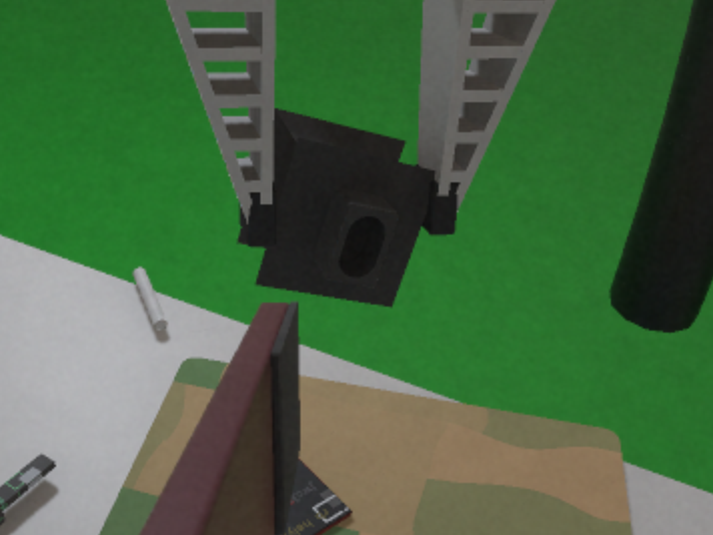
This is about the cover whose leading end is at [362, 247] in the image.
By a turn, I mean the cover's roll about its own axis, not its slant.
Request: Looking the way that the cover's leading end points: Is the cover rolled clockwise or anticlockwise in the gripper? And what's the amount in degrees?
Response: Anticlockwise, 16 degrees
